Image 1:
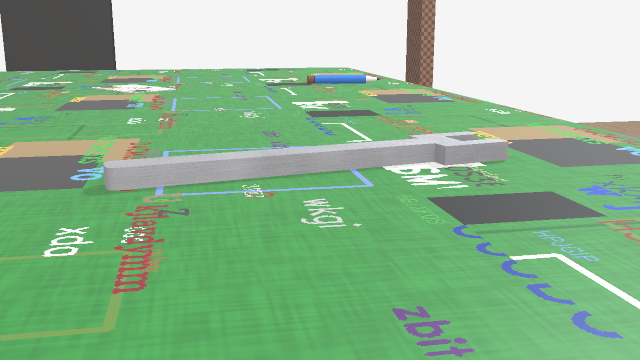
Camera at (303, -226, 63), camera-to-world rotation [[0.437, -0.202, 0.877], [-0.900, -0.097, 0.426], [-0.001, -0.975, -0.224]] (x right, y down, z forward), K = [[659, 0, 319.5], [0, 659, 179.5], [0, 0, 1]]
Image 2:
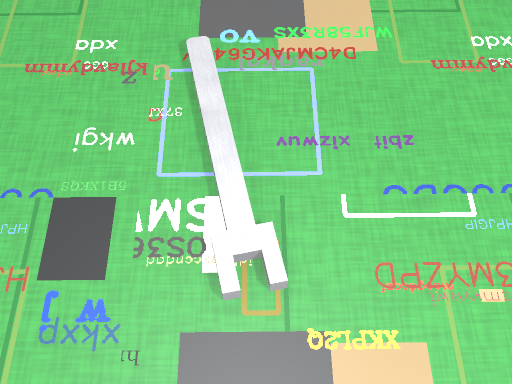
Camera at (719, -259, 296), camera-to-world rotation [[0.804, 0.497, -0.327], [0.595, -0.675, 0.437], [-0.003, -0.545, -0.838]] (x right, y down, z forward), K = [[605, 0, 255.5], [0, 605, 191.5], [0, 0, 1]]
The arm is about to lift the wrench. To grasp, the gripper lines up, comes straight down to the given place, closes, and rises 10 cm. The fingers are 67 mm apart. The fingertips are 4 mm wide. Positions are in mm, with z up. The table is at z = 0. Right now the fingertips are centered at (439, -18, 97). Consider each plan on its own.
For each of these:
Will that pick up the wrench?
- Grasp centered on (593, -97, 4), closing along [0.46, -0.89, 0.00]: No.
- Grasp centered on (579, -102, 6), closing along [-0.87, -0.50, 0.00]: Yes.
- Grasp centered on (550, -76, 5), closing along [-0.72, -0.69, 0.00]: Yes.
